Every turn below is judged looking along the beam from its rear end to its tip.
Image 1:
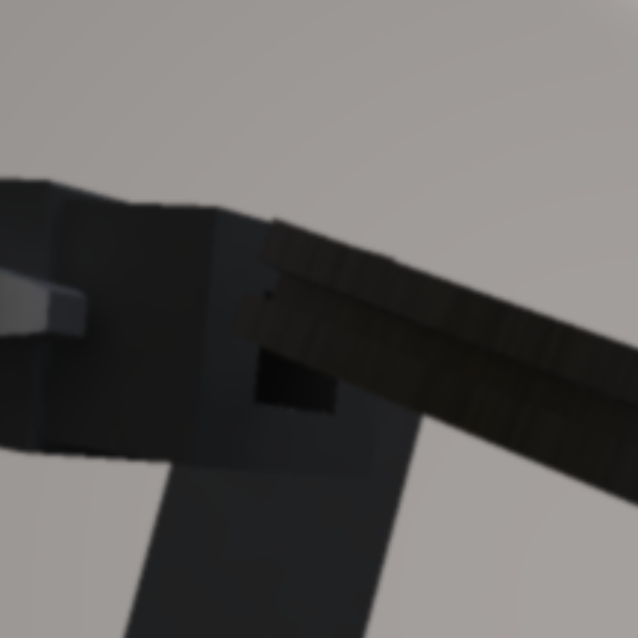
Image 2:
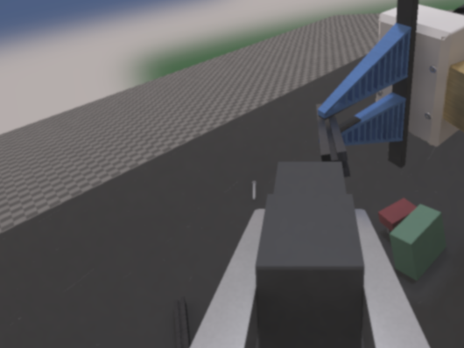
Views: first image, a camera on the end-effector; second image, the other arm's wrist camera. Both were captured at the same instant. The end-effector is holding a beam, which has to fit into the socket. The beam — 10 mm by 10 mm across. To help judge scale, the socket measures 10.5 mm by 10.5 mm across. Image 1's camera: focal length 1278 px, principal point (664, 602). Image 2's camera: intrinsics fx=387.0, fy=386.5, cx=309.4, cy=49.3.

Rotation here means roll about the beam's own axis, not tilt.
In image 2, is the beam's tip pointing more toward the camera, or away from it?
Toward
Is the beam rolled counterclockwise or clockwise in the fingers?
Clockwise
